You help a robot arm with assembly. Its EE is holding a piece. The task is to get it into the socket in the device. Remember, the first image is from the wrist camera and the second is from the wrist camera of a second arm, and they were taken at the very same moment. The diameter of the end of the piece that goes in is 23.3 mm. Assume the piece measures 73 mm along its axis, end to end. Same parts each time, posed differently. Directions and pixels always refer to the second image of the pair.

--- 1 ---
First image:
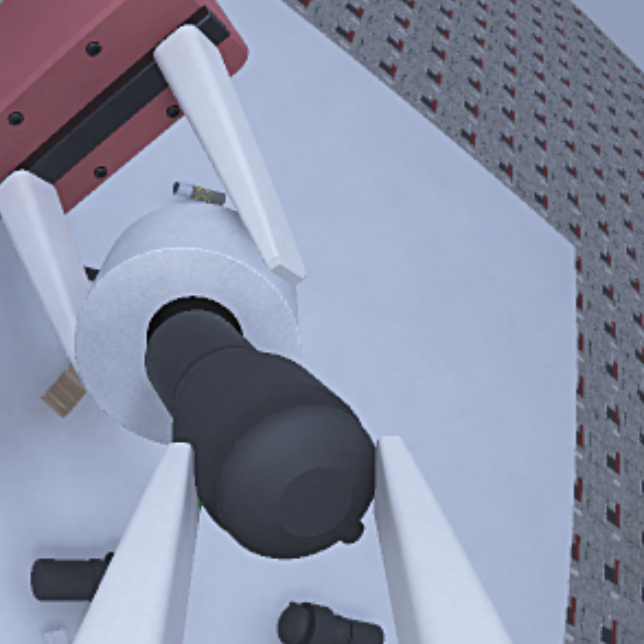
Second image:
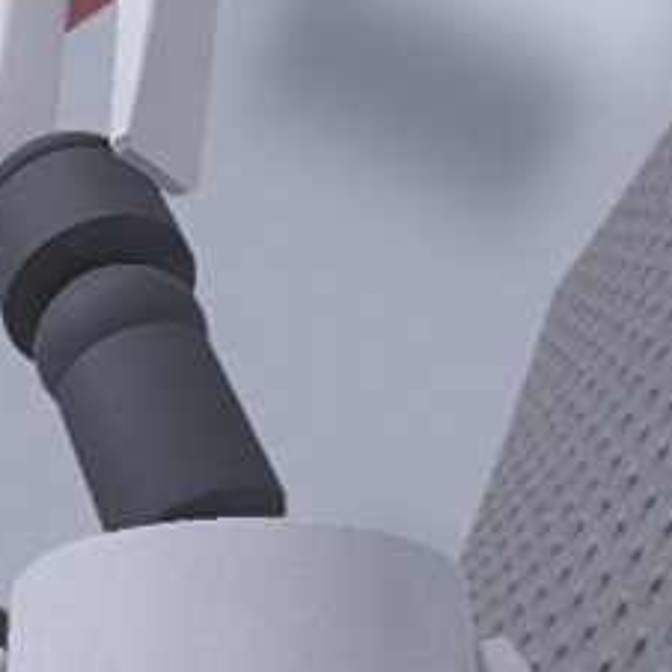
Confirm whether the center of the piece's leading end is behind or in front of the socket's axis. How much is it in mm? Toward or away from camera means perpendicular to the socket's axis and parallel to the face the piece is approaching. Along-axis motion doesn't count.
0 mm

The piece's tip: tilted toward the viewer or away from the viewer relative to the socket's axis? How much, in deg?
Toward, 8°

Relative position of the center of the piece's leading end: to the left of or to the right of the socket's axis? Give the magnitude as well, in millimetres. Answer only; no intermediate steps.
0 mm

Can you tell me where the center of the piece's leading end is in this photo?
(205, 540)

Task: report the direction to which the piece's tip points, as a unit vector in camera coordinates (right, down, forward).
[0.35, 0.69, -0.63]

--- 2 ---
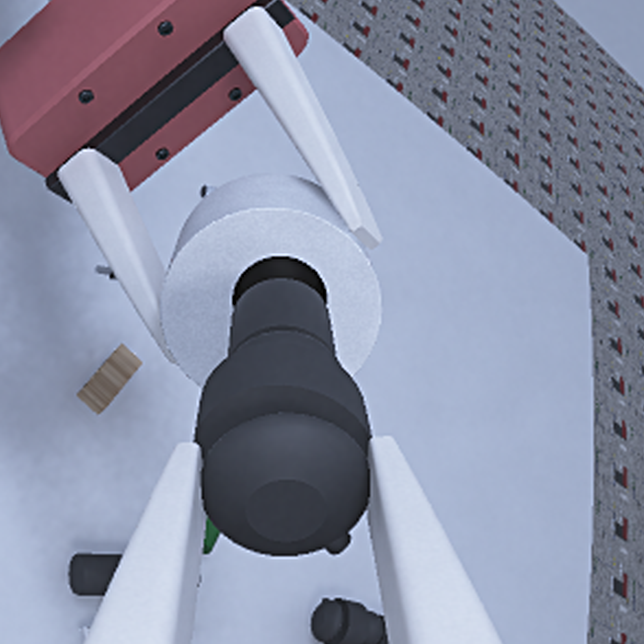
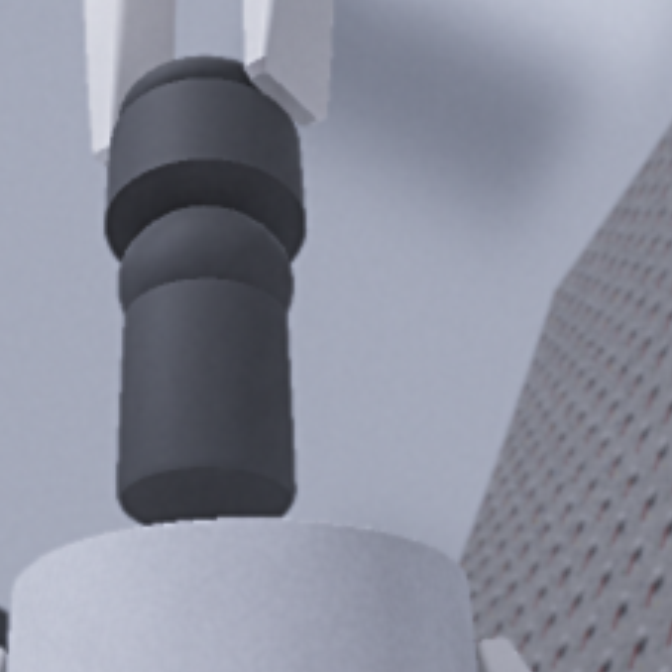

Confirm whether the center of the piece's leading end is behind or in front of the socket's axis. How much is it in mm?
0 mm

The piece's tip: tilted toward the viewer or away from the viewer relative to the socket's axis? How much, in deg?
0°

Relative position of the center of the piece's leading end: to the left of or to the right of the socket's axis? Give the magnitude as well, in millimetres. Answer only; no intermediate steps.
0 mm

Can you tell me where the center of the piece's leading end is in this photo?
(206, 504)

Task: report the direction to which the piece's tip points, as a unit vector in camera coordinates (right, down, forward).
[0.00, 0.82, -0.57]
